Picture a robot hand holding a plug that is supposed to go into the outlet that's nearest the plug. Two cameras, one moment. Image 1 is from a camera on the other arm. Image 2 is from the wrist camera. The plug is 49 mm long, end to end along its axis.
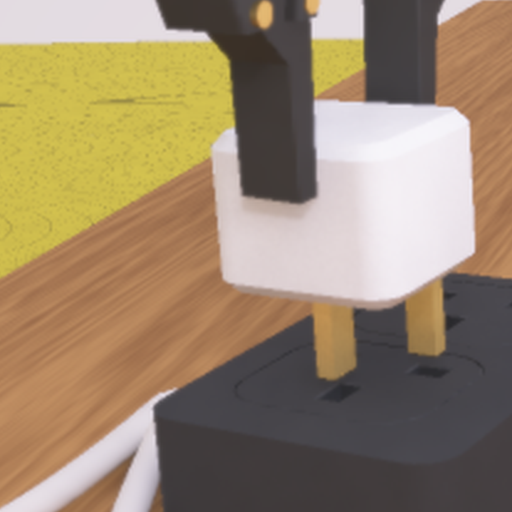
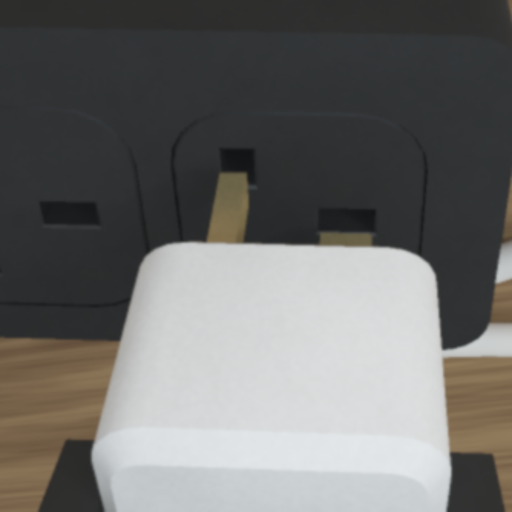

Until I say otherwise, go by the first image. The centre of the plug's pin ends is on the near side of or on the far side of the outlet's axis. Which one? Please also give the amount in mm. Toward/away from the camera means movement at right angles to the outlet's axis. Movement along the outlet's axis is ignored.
far side, 0.1 mm

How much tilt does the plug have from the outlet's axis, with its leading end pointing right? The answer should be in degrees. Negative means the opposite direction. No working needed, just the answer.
0

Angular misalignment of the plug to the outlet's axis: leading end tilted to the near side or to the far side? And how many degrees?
0°
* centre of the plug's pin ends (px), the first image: (356, 361)
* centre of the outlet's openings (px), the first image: (358, 378)
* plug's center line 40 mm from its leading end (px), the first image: (343, 168)
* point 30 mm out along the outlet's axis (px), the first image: (349, 236)
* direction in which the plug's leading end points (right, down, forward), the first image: [0.07, 0.97, 0.25]
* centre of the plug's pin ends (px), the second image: (298, 238)
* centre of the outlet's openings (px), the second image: (299, 221)
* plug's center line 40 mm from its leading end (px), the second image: (279, 478)
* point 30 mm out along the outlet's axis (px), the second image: (286, 381)
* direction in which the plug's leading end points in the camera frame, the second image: [0.04, -0.57, 0.82]
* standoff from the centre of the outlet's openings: 3.7 mm
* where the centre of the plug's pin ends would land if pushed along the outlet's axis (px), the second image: (300, 222)
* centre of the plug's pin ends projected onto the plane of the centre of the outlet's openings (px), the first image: (357, 378)
